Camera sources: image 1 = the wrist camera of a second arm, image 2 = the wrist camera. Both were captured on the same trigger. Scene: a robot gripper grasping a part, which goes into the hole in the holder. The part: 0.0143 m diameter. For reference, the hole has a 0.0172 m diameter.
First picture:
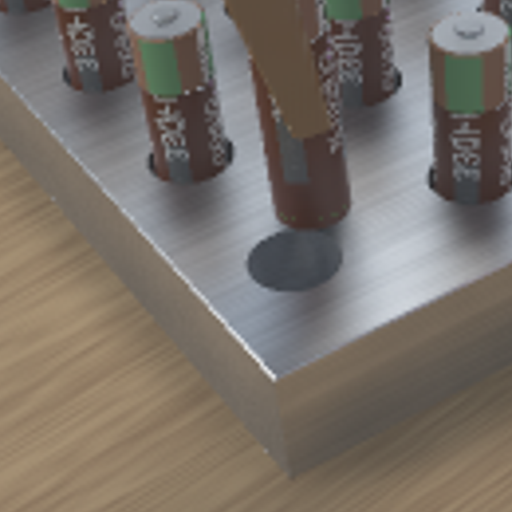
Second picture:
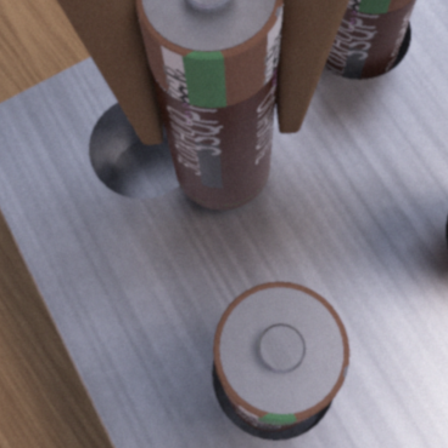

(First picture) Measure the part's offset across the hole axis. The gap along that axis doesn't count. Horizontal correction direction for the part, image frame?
left
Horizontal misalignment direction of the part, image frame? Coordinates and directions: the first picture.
right
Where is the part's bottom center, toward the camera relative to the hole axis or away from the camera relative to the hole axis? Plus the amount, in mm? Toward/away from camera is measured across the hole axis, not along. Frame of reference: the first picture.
Away, 12.0 mm
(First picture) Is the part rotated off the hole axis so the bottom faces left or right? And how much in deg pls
Right, 1°
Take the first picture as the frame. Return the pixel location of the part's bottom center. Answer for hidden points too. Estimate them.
[312, 207]
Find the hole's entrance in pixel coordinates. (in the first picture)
[294, 259]
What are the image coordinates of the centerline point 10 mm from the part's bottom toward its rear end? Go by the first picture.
[306, 163]
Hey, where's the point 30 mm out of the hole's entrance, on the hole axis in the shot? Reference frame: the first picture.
[275, 120]
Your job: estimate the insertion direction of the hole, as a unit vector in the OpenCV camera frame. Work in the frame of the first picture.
[0.10, 0.69, 0.71]
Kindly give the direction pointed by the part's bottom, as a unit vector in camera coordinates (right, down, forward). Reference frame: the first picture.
[0.12, 0.70, 0.71]
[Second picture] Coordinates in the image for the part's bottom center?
[222, 165]
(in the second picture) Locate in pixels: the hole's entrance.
[143, 145]
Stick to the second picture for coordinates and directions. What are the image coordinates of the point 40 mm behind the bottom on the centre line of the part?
[212, 40]
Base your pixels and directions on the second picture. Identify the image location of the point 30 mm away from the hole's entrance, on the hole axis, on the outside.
[114, 62]
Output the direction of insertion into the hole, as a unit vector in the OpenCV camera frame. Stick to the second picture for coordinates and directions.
[0.06, 0.38, 0.92]
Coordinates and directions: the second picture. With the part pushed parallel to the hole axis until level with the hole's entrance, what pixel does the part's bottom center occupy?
[222, 168]
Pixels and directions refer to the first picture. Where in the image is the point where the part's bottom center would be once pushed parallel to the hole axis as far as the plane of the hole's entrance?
[313, 215]
